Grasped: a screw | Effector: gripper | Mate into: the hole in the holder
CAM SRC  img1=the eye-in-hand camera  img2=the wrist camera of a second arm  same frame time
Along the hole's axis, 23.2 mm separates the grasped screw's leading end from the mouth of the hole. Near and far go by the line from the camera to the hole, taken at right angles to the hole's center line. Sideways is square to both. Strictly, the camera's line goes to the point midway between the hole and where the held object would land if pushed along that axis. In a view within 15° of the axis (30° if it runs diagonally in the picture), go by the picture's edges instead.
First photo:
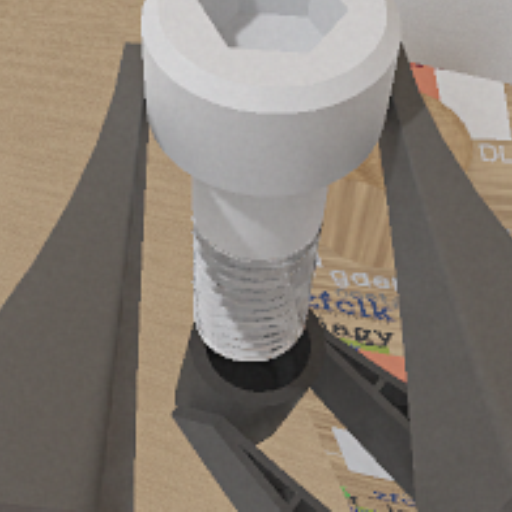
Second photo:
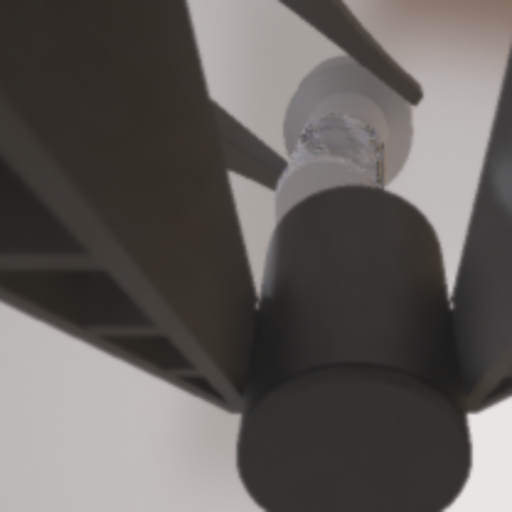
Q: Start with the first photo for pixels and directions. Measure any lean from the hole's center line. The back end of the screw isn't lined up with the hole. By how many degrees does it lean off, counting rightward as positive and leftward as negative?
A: -8°
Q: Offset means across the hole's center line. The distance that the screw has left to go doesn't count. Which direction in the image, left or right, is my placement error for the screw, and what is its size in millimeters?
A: Left, 3.6 mm
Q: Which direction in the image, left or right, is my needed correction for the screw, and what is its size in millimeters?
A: Right, 3.6 mm
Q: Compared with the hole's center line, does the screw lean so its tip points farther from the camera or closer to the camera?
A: closer
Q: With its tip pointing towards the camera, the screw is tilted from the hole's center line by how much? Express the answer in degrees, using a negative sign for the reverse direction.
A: 6
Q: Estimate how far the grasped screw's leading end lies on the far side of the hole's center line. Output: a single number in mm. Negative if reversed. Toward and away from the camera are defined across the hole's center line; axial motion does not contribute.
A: -4.3
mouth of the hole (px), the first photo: (258, 343)
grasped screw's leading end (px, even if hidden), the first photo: (249, 316)
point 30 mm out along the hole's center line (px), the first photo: (283, 291)
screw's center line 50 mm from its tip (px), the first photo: (262, 144)
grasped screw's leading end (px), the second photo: (326, 212)
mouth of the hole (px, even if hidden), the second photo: (354, 267)
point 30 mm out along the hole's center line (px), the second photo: (354, 182)
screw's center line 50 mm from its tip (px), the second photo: (345, 143)
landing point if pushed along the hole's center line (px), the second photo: (322, 281)
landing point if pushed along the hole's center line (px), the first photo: (233, 354)
